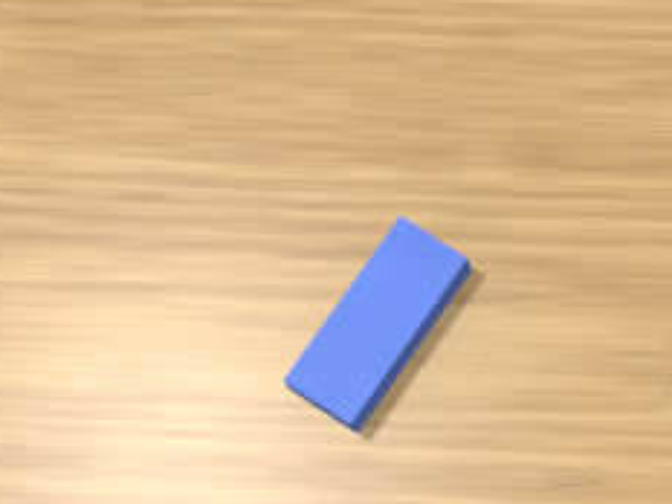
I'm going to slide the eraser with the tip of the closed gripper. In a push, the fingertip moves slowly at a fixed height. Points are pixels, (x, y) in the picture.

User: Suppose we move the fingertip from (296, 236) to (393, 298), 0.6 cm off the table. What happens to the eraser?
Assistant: It slides, and turns clockwise by about 25° (seen from above).
